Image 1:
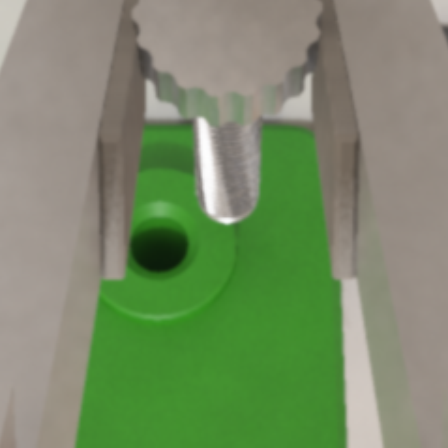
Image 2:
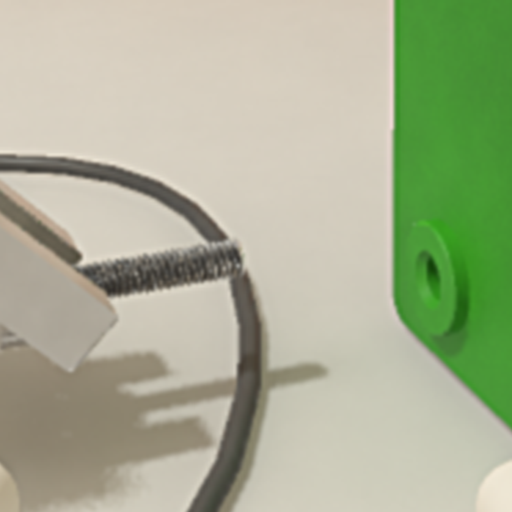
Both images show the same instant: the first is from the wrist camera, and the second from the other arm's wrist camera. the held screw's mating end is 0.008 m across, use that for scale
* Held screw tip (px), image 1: [227, 194]
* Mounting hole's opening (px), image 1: [158, 240]
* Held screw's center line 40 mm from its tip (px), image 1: [227, 51]
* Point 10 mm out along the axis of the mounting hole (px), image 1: [156, 215]
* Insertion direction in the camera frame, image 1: [0.00, 0.54, 0.84]
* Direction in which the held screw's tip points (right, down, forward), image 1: [0.00, 0.54, 0.84]
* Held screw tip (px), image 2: [238, 257]
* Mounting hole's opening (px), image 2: [428, 279]
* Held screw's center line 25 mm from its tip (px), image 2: [115, 278]
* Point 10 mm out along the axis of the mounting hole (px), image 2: [381, 288]
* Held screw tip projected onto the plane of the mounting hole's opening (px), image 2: [407, 228]
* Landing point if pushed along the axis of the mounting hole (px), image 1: [227, 288]
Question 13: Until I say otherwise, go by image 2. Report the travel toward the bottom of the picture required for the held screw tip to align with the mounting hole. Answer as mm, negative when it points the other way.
10.8
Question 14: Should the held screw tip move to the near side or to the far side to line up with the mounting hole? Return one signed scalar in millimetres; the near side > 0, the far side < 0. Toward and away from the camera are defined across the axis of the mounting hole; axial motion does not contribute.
6.2
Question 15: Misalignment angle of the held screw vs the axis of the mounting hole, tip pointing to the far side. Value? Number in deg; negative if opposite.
0.0
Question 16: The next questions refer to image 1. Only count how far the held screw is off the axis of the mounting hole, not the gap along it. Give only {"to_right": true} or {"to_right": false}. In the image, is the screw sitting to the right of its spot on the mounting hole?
{"to_right": true}
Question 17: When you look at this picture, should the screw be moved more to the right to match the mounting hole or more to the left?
left
